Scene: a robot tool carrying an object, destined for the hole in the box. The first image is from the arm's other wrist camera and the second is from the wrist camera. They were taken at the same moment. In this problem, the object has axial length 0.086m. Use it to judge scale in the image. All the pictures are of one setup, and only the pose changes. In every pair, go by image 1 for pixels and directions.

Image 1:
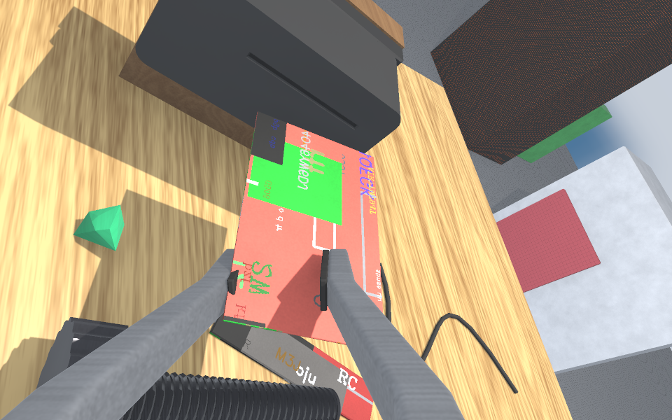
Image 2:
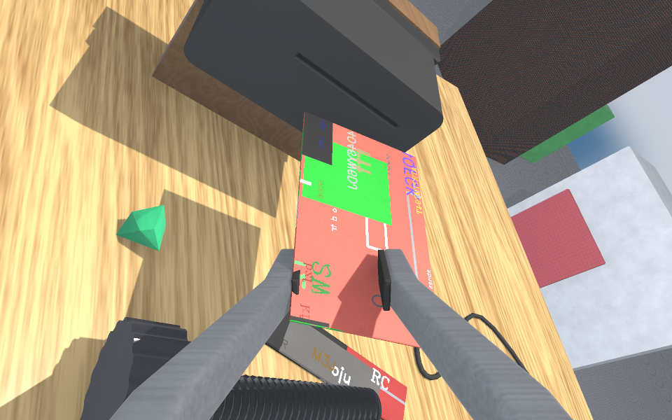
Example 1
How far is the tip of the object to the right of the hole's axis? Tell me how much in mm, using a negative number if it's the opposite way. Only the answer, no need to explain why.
7
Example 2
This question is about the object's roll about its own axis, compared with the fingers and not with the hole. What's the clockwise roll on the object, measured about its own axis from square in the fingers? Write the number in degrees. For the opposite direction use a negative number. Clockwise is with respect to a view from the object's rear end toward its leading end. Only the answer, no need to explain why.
29
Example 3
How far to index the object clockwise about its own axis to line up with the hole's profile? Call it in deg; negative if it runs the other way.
11
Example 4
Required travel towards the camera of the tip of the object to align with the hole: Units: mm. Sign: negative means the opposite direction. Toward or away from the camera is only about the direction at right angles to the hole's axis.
11
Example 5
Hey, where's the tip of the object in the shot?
(318, 135)
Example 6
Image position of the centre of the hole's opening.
(306, 94)

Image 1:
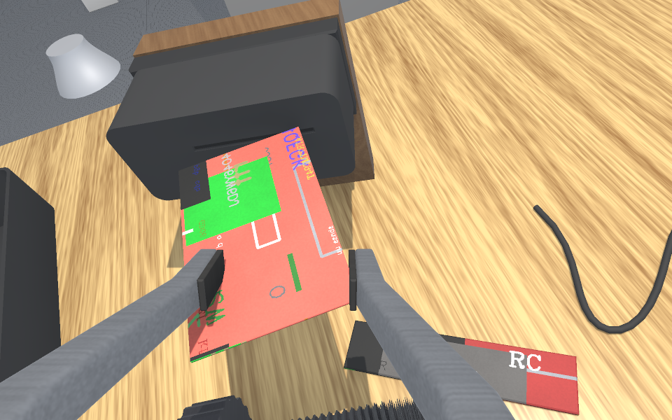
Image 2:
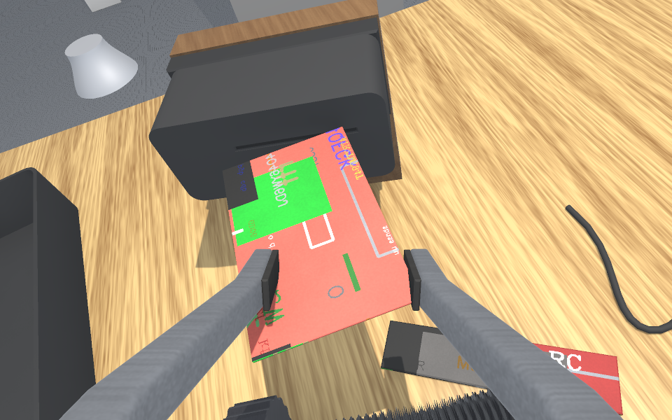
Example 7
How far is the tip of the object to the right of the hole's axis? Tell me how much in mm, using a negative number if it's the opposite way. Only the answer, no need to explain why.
-5
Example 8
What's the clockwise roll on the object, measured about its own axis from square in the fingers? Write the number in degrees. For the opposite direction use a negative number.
-13
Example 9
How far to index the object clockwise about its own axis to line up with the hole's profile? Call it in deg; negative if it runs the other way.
1
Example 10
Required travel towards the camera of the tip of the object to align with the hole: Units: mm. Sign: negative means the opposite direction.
0
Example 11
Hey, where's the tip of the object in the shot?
(238, 149)
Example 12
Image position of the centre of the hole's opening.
(252, 139)
